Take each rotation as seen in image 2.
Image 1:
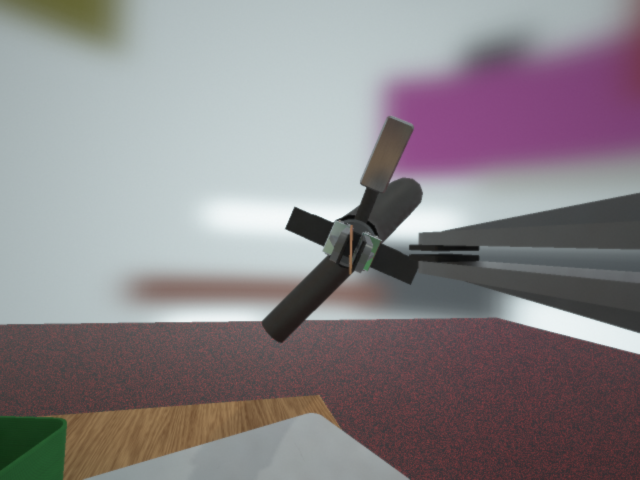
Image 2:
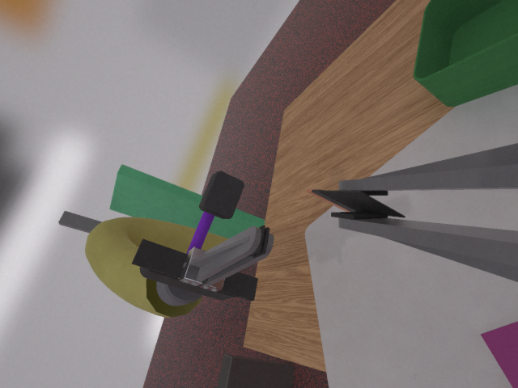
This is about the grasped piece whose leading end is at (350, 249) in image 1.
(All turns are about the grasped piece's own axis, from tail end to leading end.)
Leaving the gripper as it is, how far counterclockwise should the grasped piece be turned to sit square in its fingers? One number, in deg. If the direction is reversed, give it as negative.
+23
